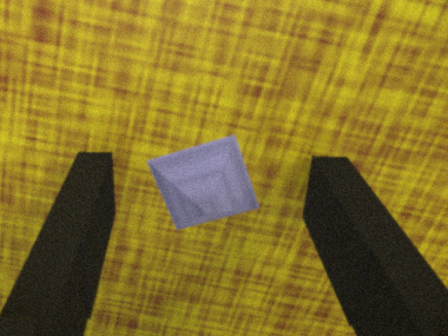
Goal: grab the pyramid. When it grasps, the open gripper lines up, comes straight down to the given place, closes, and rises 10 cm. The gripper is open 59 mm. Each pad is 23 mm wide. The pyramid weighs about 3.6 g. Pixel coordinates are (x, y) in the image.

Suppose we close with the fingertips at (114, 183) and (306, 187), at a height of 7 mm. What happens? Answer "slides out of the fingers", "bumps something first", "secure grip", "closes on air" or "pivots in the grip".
slides out of the fingers
